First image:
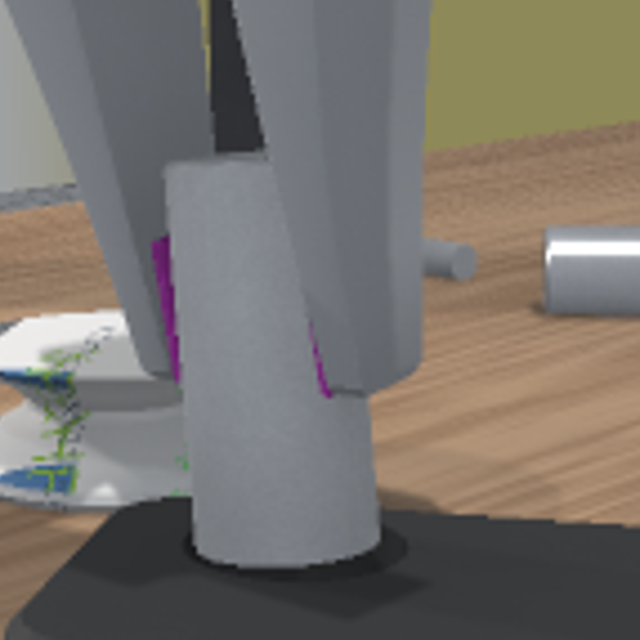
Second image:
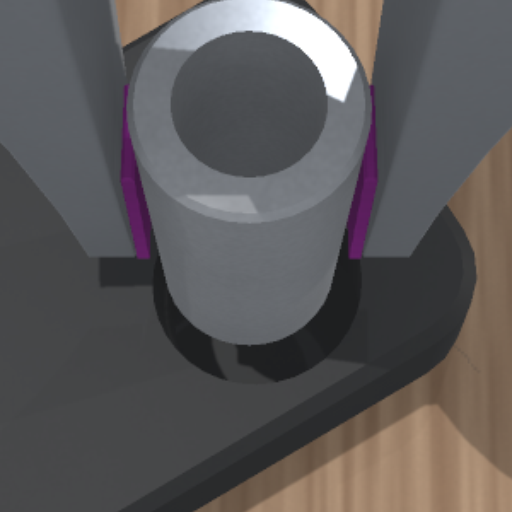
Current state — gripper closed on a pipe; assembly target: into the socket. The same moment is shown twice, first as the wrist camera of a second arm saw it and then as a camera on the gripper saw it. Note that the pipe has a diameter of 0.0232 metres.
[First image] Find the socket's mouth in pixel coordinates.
(294, 544)
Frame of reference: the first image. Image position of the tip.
(287, 541)
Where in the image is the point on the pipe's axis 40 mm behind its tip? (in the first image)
(261, 227)
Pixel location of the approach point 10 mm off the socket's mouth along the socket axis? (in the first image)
(293, 468)
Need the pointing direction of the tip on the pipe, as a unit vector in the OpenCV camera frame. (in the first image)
[0.09, 0.99, 0.06]
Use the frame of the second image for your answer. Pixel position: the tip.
(249, 262)
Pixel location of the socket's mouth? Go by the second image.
(256, 281)
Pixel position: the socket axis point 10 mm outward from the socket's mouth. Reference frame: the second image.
(250, 259)
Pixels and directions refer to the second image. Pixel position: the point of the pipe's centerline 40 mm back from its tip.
(249, 142)
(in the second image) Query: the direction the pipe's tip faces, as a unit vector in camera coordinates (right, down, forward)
[0.00, 0.20, 0.98]
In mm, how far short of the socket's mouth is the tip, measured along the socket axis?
1.1 mm
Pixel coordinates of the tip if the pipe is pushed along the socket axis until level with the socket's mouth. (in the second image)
(249, 264)
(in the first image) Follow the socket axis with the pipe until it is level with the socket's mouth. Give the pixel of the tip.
(287, 550)
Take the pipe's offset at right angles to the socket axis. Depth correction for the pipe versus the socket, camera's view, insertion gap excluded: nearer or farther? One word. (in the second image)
nearer
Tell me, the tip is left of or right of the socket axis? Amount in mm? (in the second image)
left, 0.2 mm
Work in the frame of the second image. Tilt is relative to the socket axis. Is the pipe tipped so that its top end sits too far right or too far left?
right
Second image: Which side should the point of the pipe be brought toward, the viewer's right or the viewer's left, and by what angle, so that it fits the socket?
The viewer's right, 5°
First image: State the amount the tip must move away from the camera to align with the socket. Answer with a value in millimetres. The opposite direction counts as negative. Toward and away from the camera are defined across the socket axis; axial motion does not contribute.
+2.4
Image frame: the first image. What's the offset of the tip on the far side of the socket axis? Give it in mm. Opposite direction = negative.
-2.4
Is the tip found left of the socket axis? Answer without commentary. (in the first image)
yes
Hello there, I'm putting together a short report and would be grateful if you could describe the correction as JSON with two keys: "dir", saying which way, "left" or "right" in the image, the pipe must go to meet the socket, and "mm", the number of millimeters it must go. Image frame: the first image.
{"dir": "right", "mm": 0.9}
